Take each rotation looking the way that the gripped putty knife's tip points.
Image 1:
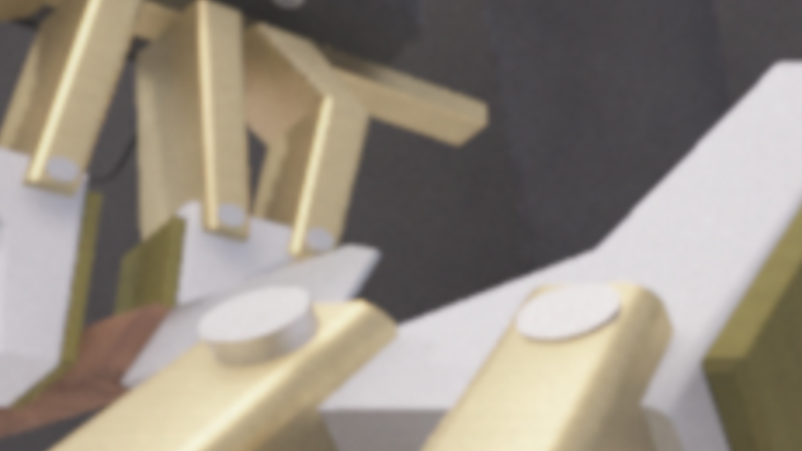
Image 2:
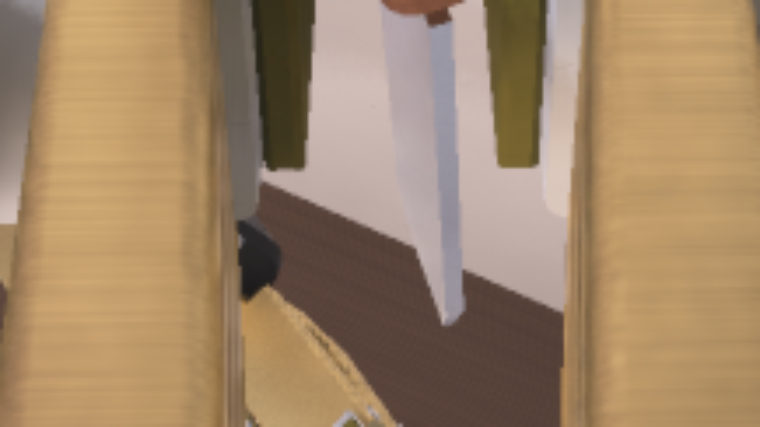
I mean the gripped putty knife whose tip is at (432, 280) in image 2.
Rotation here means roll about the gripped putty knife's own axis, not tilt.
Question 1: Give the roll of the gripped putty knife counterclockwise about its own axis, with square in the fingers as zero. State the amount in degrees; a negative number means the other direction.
17.6
